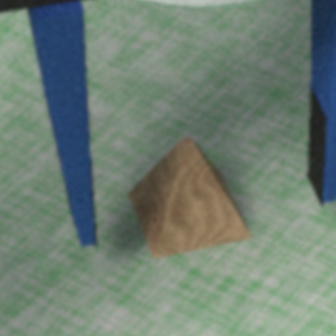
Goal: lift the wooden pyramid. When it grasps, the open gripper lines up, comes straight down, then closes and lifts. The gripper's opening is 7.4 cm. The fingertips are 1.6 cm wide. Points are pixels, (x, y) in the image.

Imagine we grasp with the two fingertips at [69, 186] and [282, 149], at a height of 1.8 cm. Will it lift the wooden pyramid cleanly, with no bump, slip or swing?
Yes
